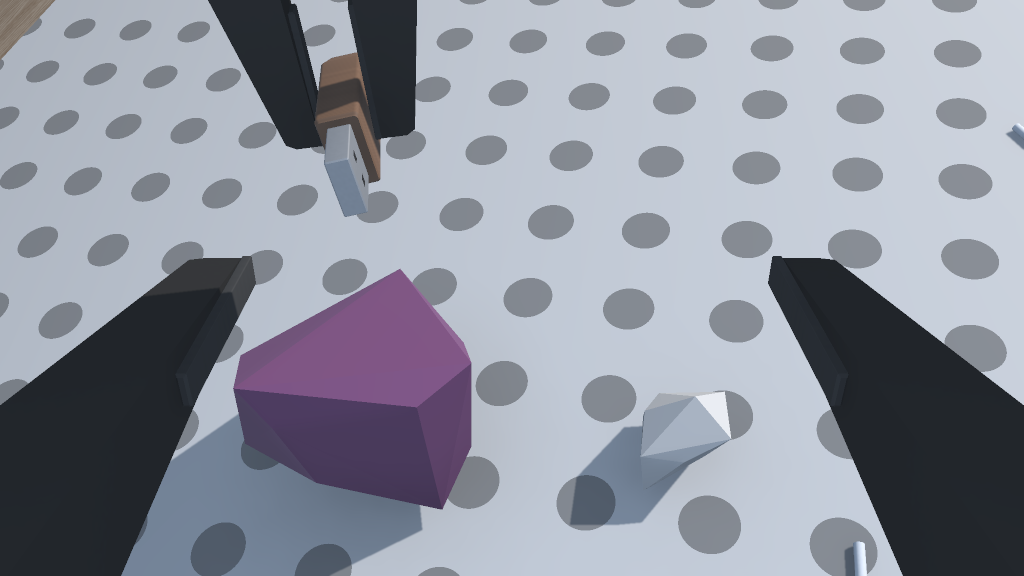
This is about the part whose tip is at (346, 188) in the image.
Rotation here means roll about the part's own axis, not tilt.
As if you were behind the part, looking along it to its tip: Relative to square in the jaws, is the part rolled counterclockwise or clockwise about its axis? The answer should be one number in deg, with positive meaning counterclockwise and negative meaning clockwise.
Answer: -6

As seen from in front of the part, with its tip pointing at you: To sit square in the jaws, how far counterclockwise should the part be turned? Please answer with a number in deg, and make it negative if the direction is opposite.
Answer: -6
